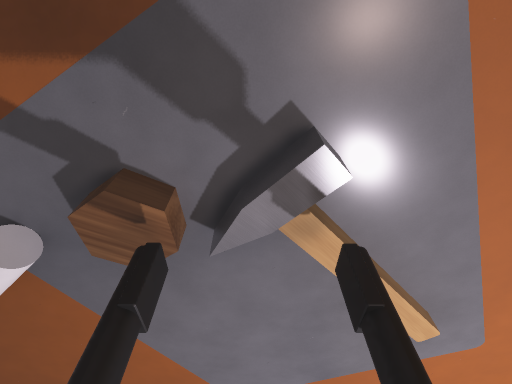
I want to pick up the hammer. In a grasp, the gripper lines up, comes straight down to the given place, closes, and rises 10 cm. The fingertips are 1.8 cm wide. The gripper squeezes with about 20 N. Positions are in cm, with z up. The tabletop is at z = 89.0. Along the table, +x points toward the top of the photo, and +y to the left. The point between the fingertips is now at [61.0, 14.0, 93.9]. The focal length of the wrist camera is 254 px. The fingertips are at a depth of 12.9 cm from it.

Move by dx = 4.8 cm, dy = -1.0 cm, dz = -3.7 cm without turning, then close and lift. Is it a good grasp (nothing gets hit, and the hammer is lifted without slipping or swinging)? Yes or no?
No

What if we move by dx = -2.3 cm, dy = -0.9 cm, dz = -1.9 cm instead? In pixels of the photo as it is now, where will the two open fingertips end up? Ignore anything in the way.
[195, 257] and [336, 258]

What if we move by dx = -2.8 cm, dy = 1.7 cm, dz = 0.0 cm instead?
[146, 290] and [300, 291]

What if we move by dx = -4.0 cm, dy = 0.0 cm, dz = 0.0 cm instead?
[178, 302] and [325, 302]

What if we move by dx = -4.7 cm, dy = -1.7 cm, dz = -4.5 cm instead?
[217, 253] and [332, 253]

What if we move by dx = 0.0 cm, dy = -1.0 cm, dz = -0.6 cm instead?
[187, 247] and [353, 247]

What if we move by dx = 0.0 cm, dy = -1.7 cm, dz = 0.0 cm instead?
[198, 256] and [371, 257]
